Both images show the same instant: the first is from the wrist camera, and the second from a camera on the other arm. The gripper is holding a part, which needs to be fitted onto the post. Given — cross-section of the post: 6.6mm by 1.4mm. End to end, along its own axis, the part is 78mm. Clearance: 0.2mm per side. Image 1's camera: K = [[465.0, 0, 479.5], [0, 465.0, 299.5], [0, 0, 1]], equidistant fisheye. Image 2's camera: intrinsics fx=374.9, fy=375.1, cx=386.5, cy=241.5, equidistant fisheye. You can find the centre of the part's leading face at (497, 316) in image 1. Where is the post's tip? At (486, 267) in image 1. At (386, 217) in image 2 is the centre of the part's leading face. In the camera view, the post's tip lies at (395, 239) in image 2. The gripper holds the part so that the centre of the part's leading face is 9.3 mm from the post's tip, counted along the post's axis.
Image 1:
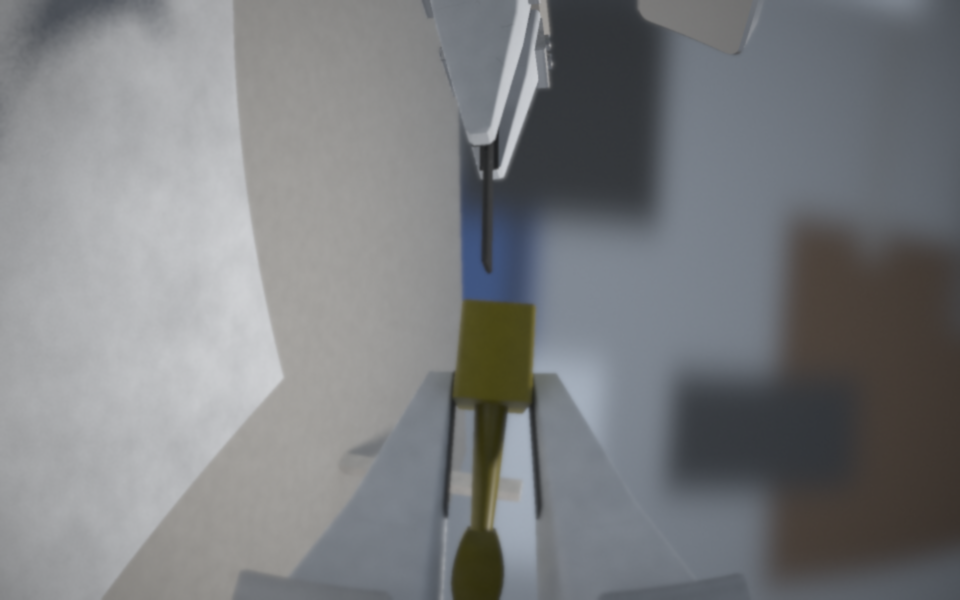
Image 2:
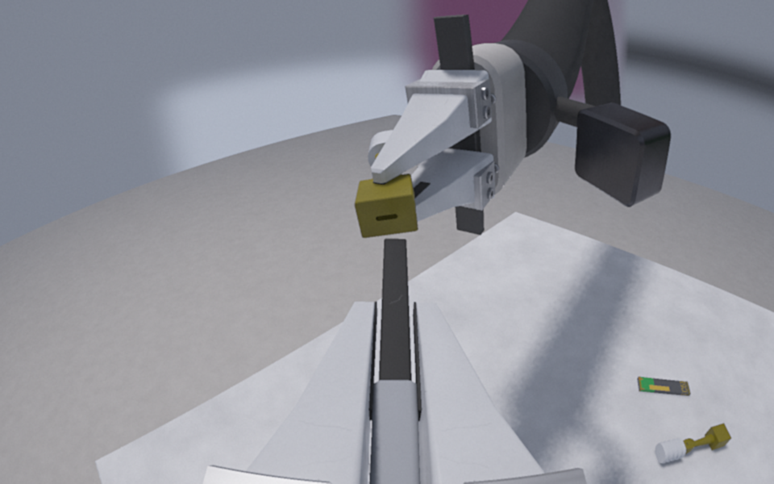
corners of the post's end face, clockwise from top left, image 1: (480, 261), (487, 260), (492, 274), (486, 274)
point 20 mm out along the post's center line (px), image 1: (485, 368)
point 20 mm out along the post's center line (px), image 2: (395, 205)
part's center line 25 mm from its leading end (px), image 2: (388, 185)
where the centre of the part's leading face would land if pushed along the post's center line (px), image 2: (386, 234)
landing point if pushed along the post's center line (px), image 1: (498, 272)
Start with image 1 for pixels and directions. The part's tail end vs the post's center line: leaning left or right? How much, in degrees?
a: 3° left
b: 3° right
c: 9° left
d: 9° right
a
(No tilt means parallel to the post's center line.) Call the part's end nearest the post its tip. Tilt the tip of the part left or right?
Left
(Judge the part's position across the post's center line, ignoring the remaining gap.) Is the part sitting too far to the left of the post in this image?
No
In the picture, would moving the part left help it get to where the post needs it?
Yes
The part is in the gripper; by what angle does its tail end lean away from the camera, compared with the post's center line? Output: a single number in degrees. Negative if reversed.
0
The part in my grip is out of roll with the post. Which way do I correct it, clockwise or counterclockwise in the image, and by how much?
Counterclockwise, by 10°.
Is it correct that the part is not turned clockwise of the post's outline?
No
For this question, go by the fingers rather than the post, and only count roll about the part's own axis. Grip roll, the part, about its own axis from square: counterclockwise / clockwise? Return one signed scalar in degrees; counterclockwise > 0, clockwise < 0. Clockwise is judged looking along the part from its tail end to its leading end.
0
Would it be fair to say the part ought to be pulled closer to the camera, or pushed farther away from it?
pulled
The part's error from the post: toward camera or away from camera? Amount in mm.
Away from camera, 2.3 mm.
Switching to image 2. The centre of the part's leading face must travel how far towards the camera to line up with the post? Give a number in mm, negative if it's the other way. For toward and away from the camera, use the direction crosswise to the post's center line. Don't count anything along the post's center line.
-1.8
